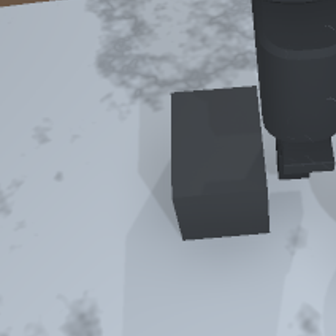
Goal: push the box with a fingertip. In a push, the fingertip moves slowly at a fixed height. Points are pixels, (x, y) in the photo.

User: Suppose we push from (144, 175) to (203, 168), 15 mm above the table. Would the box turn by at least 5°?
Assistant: No
